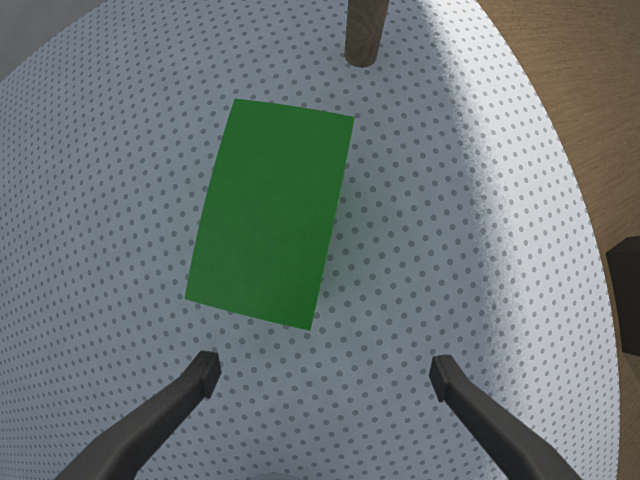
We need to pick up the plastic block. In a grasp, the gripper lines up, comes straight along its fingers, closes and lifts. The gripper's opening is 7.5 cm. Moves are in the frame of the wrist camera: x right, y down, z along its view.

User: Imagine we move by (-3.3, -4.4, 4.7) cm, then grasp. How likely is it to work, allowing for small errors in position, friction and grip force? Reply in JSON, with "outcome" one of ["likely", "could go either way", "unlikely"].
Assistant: {"outcome": "could go either way"}

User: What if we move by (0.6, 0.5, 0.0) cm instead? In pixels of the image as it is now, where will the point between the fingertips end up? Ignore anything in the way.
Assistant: (341, 380)

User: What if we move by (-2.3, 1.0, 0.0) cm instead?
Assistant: (260, 391)

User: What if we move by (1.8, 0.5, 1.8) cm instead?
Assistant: (369, 360)

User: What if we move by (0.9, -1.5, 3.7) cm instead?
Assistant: (343, 306)
